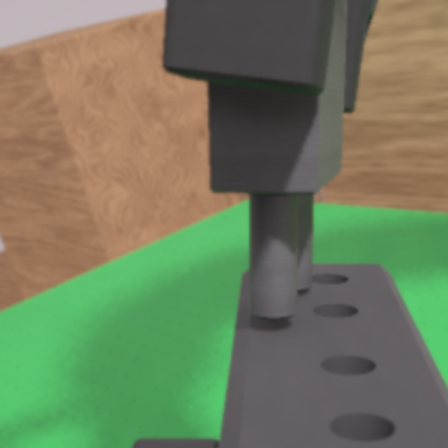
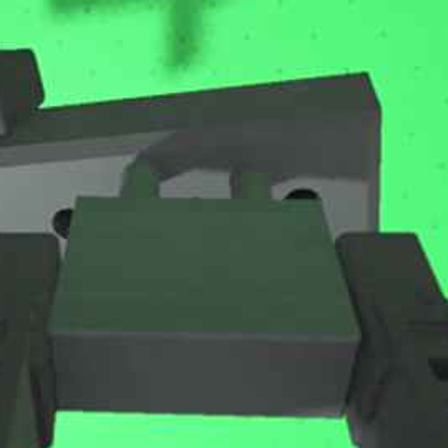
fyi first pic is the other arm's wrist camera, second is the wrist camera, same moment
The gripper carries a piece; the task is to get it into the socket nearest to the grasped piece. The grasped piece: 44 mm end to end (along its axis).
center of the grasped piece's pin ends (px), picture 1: (282, 301)
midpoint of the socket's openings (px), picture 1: (331, 293)
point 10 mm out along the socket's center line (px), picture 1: (334, 225)
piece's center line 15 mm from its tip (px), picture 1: (284, 190)
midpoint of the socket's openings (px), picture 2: (248, 210)
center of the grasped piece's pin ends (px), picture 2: (194, 177)
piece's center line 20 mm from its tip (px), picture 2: (196, 251)
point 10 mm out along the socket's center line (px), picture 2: (249, 245)
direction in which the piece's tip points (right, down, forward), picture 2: [0.03, -0.58, 0.82]
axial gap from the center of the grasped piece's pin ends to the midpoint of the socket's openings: 1 mm
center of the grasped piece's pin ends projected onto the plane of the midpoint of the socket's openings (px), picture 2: (194, 174)
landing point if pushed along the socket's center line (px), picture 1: (282, 309)

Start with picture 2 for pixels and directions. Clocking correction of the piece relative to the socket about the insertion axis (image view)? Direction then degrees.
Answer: CCW 9 deg

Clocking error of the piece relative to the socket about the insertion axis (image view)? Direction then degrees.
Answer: CW 9 deg

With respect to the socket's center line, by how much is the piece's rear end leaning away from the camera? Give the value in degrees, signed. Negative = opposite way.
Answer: 0

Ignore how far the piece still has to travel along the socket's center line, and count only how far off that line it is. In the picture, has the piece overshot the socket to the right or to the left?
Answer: It has overshot to the left.

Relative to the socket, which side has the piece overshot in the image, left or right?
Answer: Left

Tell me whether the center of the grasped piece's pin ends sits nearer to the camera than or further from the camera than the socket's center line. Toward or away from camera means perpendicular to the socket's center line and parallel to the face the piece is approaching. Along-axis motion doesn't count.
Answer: nearer

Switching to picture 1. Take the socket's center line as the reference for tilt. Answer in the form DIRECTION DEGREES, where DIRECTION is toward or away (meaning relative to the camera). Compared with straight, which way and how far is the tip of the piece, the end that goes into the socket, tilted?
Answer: toward 4

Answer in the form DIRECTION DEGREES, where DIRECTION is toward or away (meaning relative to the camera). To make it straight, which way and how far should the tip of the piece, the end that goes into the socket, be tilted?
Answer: away 4

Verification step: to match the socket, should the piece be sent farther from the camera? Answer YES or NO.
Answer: YES

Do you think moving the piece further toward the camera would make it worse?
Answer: Yes
